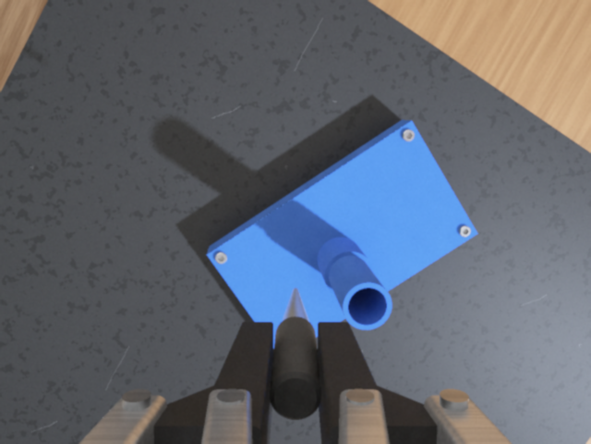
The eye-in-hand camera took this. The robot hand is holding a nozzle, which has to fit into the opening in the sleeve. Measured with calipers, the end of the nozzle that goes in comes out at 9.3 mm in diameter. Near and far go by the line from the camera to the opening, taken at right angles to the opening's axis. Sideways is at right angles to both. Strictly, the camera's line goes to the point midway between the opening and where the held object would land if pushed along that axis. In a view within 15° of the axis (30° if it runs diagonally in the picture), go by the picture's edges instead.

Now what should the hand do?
Tilt the nozzle's rear end 3° right and 3° farther from the camera, pivoting on its tip. Shift the nozzle 2.19 cm right and 2.70 cm farther from the camera. Then slide it straight in.
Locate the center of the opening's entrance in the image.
(367, 306)
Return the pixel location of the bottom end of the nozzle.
(295, 290)
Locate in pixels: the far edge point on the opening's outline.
(374, 323)
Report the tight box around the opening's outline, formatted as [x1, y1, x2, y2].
[348, 287, 386, 325]
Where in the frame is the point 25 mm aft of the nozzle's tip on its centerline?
(295, 315)
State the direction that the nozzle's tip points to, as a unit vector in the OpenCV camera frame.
[0.00, -0.16, 0.99]
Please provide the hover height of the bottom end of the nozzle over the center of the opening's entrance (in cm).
2.68
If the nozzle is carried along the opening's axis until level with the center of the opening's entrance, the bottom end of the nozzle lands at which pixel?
(290, 268)
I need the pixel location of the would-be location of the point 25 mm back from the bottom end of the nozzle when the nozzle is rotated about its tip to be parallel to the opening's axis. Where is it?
(301, 317)
